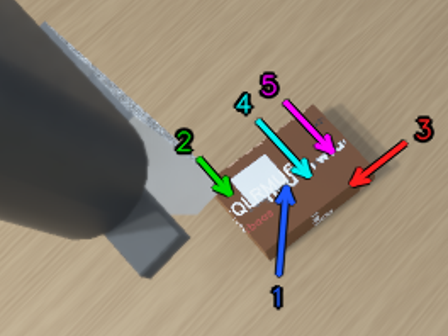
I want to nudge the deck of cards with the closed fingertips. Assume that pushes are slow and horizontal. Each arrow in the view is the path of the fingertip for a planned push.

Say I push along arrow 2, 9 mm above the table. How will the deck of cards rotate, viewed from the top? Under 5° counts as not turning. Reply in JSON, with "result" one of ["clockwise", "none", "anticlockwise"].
{"result": "anticlockwise"}
